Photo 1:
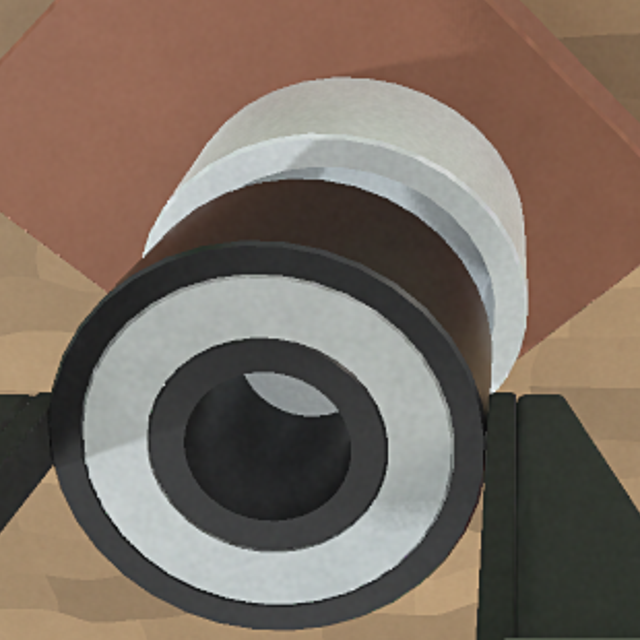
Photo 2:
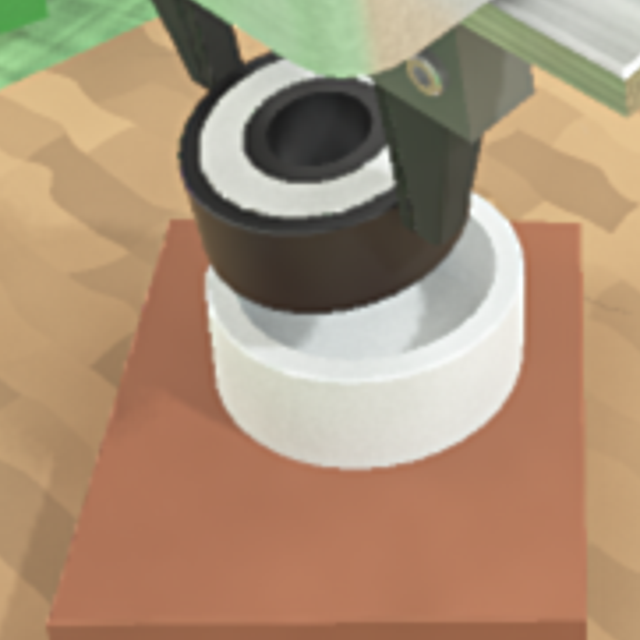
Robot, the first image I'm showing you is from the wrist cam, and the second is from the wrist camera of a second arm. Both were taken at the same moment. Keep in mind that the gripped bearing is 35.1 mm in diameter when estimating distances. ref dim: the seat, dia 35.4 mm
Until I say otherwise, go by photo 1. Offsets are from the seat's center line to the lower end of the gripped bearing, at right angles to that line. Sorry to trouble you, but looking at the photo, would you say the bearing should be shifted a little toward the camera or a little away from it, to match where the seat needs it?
away
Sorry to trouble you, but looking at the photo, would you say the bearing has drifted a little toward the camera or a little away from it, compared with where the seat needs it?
toward
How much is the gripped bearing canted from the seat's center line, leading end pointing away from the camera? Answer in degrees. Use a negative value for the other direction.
9
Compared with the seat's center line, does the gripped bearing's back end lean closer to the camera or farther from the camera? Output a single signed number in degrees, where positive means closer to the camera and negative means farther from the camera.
9
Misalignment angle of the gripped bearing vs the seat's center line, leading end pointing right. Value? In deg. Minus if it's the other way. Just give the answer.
4
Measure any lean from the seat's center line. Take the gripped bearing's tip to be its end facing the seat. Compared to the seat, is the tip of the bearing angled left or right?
Right.
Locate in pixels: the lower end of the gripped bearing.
[308, 353]
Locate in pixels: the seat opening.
[334, 310]
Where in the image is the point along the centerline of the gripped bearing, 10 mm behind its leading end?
[282, 413]
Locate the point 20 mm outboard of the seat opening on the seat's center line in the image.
[297, 444]
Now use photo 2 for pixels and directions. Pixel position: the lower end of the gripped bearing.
[338, 208]
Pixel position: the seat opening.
[366, 266]
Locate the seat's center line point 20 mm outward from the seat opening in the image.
[360, 149]
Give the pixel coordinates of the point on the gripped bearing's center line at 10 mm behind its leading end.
[325, 154]
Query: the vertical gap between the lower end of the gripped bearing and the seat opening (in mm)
12.7 mm
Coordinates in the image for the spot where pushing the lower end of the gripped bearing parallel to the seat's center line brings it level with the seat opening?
[342, 281]
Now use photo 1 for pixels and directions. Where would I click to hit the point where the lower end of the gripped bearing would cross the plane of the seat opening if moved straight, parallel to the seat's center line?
[331, 277]
